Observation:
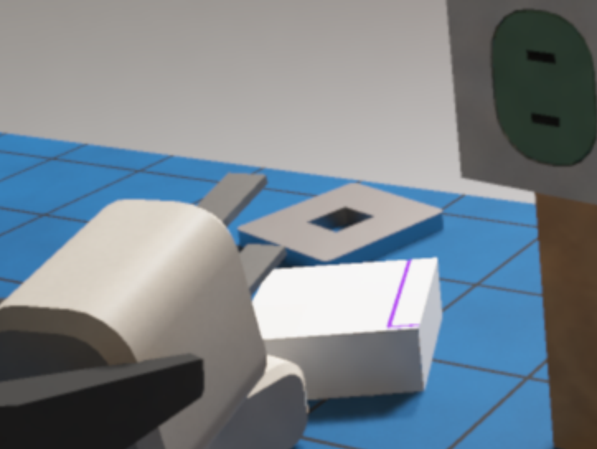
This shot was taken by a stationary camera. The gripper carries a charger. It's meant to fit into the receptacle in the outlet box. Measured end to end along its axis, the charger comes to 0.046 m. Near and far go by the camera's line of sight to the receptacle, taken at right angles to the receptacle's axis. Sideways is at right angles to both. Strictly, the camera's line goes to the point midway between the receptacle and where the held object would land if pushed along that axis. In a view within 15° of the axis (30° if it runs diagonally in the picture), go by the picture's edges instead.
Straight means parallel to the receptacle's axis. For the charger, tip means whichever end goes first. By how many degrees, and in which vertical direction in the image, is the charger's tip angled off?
17° up

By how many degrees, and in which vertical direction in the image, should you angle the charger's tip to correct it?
17° down

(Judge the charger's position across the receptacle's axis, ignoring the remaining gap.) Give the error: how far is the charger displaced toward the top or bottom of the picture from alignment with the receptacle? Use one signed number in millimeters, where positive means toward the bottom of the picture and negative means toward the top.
-1.1 mm

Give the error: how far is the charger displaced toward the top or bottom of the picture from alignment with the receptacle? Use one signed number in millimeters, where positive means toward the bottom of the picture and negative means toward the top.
-1.1 mm

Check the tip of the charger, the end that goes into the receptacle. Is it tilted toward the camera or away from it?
Away from it

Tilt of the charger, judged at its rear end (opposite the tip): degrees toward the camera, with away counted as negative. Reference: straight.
9°

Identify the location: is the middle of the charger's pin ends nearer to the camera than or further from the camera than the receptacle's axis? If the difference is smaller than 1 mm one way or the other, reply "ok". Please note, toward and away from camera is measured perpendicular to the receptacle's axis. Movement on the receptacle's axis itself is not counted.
nearer

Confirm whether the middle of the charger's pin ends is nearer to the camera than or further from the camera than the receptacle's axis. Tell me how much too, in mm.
nearer, 2.5 mm

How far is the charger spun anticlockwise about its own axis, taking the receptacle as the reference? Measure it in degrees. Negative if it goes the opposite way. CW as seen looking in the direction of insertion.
-1

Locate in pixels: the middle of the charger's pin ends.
x=259, y=212

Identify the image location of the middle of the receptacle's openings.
x=543, y=88

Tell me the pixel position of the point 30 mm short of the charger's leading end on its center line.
x=142, y=340

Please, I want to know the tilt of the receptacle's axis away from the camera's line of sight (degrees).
42°

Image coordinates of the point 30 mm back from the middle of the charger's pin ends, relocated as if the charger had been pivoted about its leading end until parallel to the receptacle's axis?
x=86, y=291

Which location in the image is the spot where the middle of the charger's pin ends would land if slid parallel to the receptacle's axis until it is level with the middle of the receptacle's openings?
x=549, y=79
